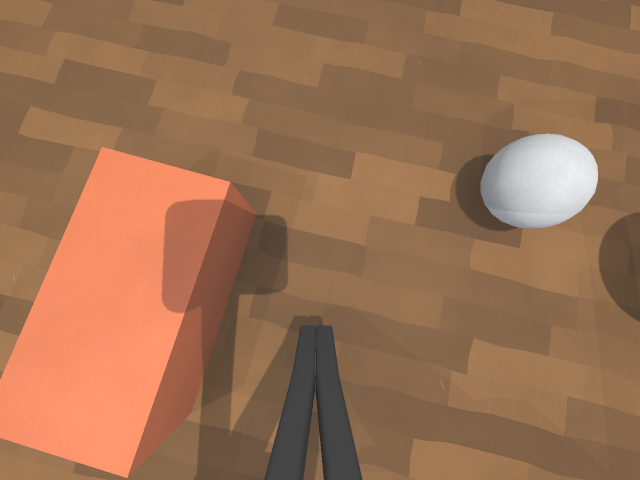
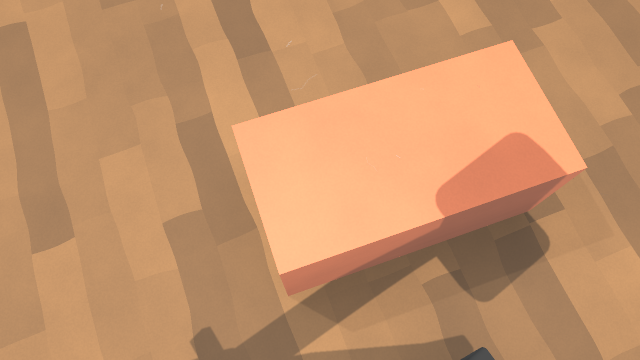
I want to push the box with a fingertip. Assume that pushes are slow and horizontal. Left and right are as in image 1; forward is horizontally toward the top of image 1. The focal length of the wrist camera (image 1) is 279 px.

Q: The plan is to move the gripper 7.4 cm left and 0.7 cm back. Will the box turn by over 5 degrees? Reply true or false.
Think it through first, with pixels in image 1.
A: The push goes from (316, 336) to (164, 350).
In image 1, it goes mostly left.
The center of mass is at (151, 295). Projected to the push's height, it's at (162, 294).
The push's line passes below the center of mass.
Pushing left, below the center of mass, turns it clockwise.
Answer: true

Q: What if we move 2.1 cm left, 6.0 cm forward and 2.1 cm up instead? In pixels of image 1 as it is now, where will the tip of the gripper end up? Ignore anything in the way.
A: (270, 207)

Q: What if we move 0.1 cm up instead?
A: (316, 336)
